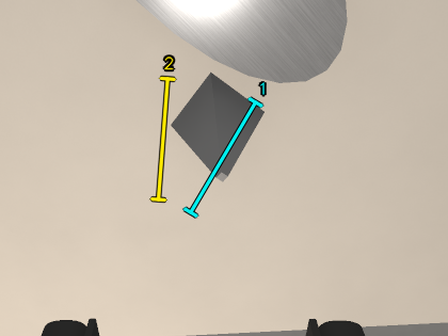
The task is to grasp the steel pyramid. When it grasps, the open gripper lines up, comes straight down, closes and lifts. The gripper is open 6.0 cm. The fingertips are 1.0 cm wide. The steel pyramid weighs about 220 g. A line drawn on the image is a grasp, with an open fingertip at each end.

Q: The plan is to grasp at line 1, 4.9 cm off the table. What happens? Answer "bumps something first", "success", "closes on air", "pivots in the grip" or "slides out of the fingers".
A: success
